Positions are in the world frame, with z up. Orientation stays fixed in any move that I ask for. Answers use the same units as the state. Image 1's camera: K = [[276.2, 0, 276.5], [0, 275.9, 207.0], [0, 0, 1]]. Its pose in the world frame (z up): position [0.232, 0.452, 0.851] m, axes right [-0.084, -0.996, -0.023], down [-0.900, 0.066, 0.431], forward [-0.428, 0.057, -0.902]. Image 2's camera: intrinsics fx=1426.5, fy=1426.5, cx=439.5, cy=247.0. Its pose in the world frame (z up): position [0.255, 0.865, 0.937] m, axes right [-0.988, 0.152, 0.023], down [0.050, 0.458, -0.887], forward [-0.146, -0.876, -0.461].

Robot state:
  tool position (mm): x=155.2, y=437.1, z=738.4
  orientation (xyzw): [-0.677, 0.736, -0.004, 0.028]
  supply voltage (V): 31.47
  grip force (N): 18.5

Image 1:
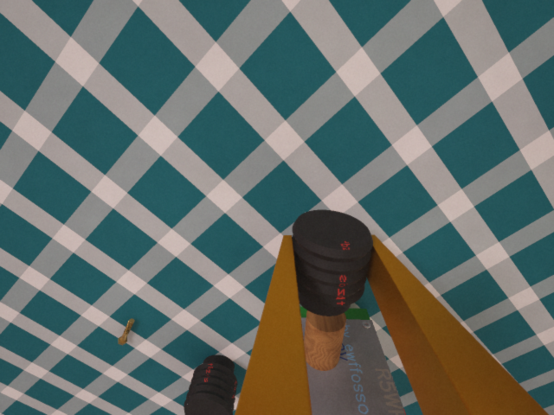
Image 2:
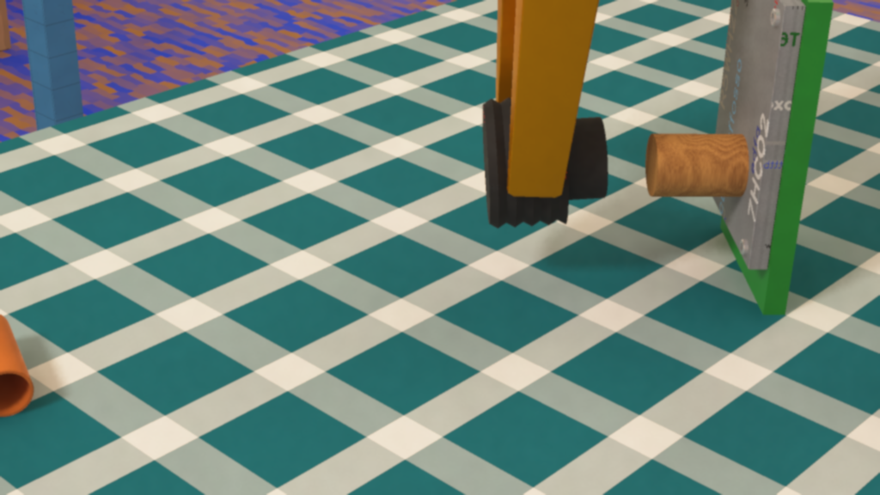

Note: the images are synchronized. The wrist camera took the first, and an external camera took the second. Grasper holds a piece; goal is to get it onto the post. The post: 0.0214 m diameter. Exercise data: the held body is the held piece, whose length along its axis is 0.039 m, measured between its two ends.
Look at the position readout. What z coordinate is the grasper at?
738.4
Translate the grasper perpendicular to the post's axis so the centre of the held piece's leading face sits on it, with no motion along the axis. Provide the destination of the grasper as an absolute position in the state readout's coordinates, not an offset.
x=154.8, y=433.2, z=733.9
